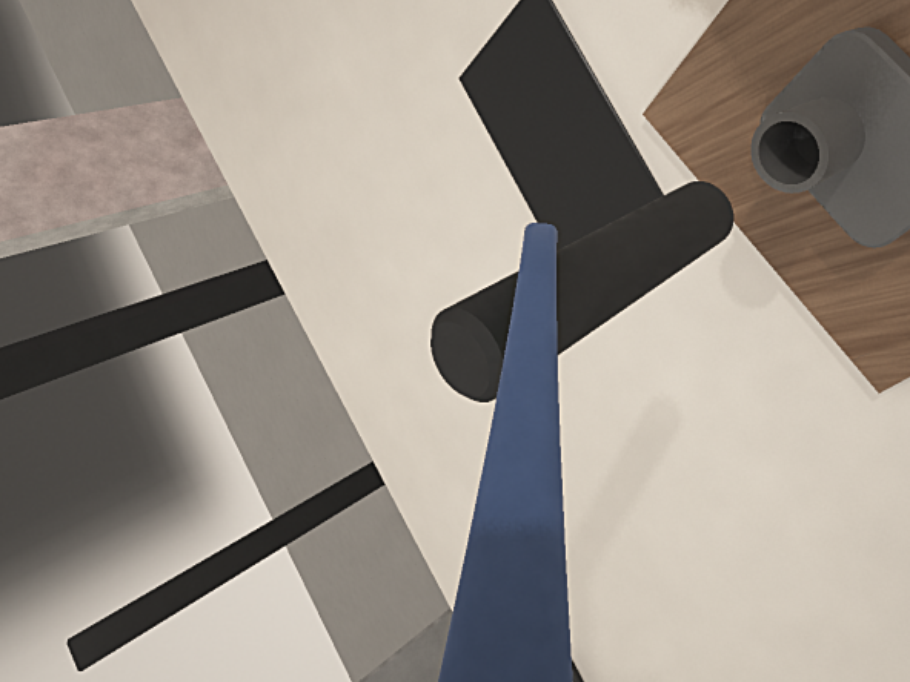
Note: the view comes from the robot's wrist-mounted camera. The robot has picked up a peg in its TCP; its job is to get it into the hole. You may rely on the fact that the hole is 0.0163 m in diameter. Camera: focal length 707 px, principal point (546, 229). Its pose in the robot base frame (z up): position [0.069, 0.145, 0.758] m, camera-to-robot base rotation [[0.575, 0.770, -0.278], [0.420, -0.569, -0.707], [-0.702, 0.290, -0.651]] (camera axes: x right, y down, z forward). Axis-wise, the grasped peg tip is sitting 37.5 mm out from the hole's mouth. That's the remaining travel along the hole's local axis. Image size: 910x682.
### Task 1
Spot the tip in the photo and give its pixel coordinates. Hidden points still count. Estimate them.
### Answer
(705, 211)

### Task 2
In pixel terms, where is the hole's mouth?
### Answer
(788, 153)

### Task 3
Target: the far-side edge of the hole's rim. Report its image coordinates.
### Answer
(762, 165)

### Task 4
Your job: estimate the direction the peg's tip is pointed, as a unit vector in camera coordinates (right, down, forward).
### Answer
[0.62, -0.30, 0.72]

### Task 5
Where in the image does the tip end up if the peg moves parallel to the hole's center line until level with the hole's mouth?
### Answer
(787, 171)

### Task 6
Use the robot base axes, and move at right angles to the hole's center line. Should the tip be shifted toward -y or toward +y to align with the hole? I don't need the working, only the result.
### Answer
+y

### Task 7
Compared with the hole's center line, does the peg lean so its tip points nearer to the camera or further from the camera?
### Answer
further

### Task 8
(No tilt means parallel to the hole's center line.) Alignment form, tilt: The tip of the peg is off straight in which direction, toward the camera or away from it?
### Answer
The tip is off straight by 5.6° away from the camera.

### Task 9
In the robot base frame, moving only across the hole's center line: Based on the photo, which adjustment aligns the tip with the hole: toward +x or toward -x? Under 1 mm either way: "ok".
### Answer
-x

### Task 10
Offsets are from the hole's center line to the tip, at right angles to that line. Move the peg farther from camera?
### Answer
No

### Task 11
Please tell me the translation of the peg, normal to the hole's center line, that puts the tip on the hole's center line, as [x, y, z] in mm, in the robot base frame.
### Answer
[-3.2, 3.6, 0.0]

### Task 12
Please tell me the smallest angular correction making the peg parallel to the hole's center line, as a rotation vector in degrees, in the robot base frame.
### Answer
[5, -4, 0]

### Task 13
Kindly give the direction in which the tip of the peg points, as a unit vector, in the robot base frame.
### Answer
[-0.07, -0.08, -0.99]
